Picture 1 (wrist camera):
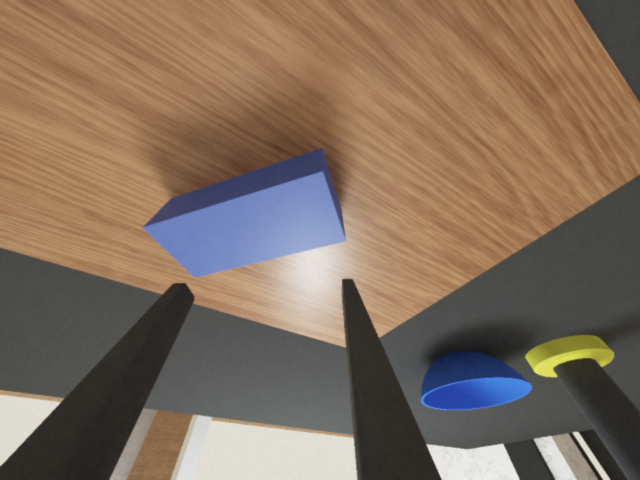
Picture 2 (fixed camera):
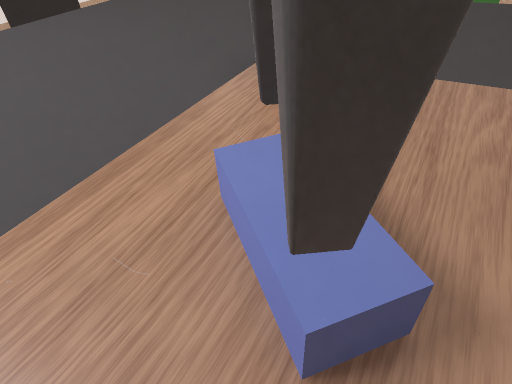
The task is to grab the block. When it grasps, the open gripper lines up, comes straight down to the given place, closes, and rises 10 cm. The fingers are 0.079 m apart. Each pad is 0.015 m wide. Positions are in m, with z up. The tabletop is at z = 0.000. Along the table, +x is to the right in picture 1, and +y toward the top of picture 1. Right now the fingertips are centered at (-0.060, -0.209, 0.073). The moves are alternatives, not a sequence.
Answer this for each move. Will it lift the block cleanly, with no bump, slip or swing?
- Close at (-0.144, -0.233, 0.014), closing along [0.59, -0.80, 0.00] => No.
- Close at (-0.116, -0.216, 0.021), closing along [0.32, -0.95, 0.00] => Yes.
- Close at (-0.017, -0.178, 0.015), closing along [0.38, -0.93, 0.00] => No.
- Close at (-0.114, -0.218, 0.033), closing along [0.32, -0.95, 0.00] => Yes.
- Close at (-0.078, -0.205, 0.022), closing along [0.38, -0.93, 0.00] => Yes.
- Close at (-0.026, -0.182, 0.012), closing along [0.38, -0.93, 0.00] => Yes.
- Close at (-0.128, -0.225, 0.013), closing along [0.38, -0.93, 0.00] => Yes.
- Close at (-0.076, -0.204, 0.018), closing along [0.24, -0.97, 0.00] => Yes.
